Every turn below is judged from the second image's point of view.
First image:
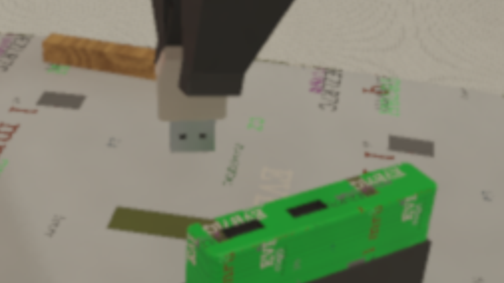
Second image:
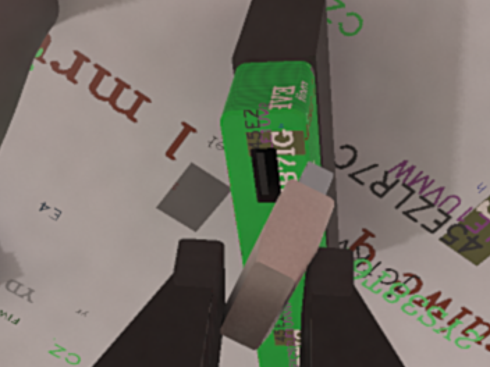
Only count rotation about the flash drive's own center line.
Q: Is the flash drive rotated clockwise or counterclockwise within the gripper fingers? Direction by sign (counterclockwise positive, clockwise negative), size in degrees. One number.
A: -20
